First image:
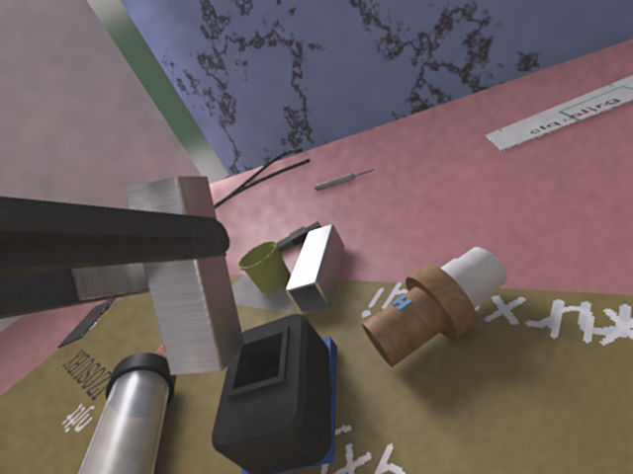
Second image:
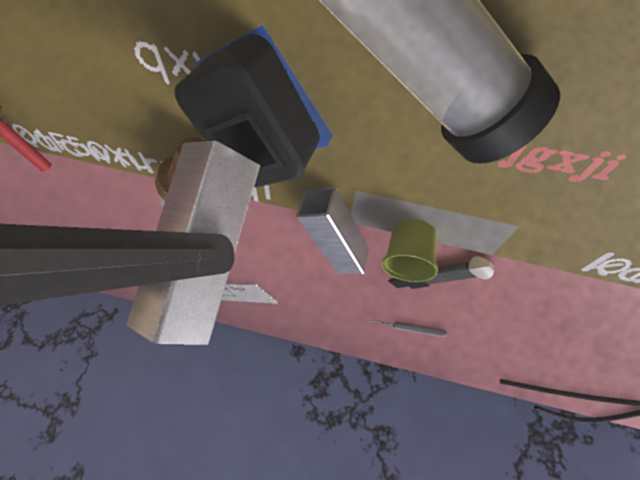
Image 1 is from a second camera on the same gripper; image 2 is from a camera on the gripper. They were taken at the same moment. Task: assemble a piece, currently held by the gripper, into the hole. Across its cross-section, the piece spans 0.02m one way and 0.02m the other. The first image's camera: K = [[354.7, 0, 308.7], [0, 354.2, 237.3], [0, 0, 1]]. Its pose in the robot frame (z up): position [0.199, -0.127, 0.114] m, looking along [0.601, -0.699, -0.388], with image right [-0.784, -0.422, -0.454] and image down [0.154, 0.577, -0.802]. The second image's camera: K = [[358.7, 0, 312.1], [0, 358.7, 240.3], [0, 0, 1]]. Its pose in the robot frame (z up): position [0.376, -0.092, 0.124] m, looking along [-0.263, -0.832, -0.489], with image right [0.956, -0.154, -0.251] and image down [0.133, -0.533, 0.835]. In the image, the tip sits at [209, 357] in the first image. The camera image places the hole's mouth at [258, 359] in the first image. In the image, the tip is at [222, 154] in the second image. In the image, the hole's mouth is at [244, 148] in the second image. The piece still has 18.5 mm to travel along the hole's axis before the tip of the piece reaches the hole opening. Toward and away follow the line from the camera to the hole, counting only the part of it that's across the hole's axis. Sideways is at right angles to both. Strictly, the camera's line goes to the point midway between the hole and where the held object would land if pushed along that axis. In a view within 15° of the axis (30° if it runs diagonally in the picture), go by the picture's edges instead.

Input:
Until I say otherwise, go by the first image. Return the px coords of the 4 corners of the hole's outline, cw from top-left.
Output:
[241, 345], [282, 331], [278, 376], [232, 389]
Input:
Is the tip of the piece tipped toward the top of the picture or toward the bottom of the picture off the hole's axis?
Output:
down
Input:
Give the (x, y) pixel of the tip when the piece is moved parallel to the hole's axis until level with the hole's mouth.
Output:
[238, 384]
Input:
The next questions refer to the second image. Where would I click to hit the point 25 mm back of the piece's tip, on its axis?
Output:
[201, 223]
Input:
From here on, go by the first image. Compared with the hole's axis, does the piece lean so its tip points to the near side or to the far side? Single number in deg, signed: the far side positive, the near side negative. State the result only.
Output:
-11
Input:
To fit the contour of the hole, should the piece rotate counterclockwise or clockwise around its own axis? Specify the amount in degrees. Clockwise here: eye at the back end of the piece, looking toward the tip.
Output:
1 deg counterclockwise
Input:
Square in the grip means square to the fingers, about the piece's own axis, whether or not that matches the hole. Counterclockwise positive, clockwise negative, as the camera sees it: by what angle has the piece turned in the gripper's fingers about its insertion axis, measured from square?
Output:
10°
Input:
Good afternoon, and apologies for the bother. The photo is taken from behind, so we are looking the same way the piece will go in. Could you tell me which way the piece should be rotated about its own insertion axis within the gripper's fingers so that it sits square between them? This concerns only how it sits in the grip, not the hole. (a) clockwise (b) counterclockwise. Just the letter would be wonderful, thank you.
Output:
a
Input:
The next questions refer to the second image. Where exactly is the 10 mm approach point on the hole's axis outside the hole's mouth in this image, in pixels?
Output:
[232, 163]
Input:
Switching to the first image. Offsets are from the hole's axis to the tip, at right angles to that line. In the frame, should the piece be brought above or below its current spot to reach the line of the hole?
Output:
Above
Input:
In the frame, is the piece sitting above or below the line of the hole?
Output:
Below
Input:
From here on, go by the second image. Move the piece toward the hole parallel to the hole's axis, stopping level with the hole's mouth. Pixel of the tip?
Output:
[245, 125]
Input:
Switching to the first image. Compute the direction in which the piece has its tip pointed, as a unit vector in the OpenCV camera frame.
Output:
[0.18, 0.97, 0.14]
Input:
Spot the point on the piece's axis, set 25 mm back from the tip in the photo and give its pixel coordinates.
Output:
[193, 291]
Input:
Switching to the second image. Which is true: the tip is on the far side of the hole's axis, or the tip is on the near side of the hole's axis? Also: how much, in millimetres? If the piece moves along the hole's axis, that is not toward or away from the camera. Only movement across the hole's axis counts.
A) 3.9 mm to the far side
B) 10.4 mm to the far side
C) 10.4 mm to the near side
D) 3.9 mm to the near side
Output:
C
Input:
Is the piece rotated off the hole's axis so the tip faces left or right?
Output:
left
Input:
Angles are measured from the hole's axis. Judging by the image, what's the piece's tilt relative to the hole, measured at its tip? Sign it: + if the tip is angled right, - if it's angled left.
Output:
-19°
